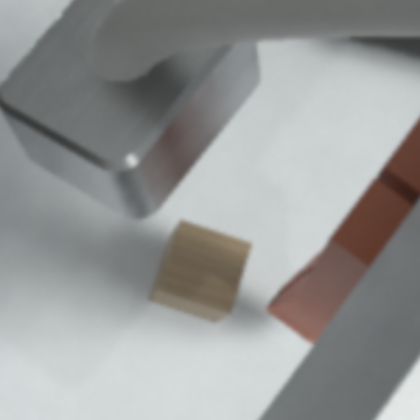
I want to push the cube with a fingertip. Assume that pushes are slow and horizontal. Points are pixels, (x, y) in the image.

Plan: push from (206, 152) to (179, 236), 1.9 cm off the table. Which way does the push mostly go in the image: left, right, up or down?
down

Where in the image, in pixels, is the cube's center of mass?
(198, 272)

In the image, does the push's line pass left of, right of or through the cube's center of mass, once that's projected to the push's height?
Left of it

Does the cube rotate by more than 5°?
Yes.
